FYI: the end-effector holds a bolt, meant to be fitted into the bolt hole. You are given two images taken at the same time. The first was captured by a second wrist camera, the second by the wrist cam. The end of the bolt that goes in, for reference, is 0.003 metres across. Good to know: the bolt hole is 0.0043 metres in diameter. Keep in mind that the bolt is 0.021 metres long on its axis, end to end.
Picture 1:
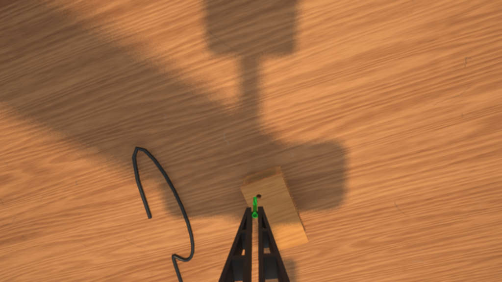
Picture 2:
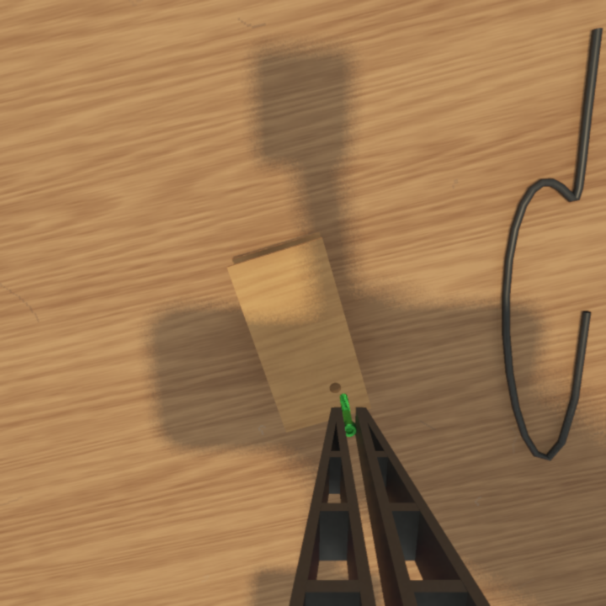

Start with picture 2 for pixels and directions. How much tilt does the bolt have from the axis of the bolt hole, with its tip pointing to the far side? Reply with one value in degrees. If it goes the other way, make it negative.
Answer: -0.4
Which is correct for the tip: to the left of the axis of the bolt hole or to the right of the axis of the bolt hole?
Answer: Right
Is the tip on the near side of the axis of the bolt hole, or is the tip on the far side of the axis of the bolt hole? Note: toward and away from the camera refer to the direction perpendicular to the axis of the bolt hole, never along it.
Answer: Far side
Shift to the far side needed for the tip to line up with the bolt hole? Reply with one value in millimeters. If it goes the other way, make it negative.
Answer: -2.0
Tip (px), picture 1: [255, 198]
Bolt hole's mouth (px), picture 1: [258, 196]
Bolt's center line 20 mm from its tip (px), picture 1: [255, 214]
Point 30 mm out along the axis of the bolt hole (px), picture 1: [257, 222]
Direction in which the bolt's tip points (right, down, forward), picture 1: [0.01, -0.29, 0.96]
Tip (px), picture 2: [343, 396]
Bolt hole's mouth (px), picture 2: [335, 387]
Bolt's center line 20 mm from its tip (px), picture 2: [349, 428]
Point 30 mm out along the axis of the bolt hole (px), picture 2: [345, 434]
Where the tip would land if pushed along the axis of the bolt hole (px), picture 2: [342, 391]
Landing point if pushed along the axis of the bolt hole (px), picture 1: [255, 195]
